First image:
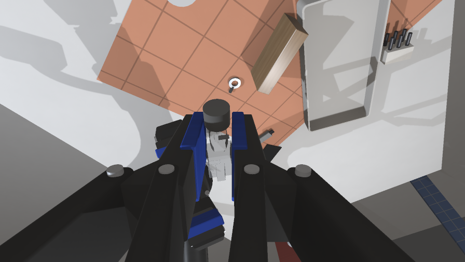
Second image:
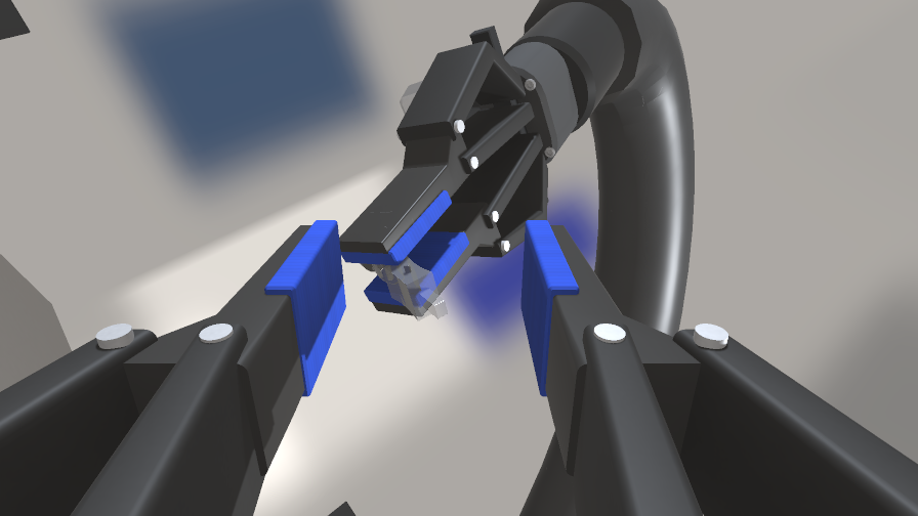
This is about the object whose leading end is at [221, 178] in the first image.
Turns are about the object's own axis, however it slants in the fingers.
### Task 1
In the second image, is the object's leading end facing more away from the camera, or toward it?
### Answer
Toward

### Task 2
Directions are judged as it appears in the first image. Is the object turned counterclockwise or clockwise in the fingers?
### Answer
Counterclockwise

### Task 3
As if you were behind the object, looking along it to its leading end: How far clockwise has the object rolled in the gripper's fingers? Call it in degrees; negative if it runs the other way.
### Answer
-9

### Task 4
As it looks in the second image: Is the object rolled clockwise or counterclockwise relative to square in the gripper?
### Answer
Clockwise
